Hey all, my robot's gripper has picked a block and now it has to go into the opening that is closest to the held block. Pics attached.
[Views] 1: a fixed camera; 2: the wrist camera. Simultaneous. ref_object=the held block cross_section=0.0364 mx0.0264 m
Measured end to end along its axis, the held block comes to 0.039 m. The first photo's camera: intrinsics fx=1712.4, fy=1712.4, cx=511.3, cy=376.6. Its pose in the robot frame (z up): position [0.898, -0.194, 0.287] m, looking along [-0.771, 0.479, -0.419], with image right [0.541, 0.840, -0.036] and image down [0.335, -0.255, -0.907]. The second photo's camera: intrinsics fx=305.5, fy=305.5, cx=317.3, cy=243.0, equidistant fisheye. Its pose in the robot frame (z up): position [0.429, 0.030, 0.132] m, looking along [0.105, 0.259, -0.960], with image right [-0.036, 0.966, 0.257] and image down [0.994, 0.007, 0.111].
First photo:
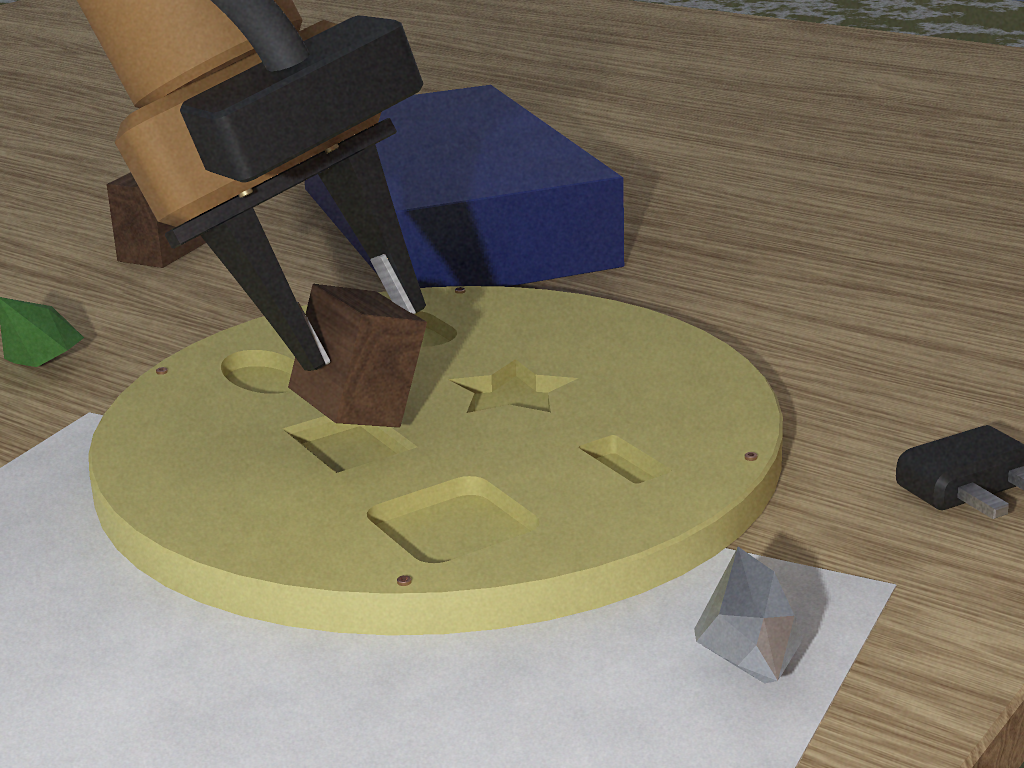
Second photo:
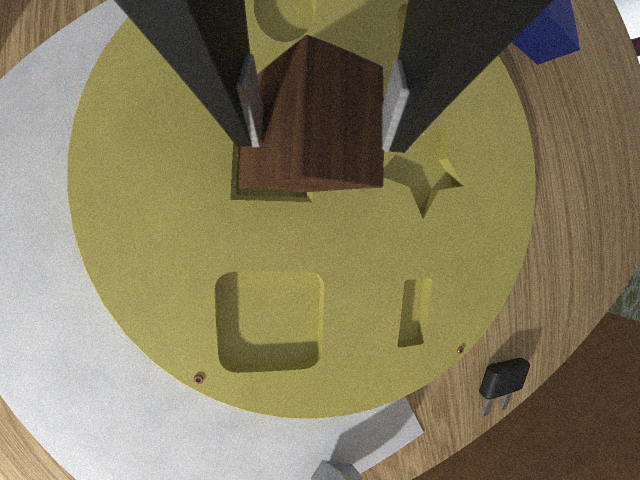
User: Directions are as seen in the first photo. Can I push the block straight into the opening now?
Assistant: Not yet. Tilt the block's back end 18° left and 9° toward the camera, pivoting on its bottom. Move the block 1.1 mm right. Then guide it straight in.

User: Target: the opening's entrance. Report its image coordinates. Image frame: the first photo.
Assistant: [349, 437]

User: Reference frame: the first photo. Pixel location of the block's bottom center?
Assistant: [343, 407]

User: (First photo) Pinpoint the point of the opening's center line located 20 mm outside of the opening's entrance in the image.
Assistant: [344, 386]

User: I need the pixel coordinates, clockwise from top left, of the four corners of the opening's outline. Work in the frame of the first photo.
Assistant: [289, 429], [358, 408], [410, 446], [338, 469]

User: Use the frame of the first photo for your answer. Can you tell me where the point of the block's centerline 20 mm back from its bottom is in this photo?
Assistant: [356, 354]

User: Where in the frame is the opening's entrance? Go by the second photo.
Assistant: [274, 147]

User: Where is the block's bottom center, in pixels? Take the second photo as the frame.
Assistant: [275, 139]

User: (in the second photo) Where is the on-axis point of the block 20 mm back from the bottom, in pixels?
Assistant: [306, 127]

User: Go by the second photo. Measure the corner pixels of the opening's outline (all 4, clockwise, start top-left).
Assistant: [241, 99], [311, 105], [307, 197], [235, 194]

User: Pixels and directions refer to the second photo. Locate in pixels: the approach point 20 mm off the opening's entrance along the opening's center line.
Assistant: [281, 135]

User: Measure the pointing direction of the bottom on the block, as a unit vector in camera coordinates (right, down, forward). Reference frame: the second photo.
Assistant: [-0.58, -0.10, 0.81]

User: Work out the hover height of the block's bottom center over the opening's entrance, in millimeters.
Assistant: 12.0 mm

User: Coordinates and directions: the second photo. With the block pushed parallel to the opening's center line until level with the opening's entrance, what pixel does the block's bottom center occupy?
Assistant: [272, 146]

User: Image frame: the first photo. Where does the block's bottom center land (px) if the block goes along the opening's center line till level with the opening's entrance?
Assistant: [346, 438]

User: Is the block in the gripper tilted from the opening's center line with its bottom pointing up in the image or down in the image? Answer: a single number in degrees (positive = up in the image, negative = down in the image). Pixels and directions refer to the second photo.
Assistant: 0
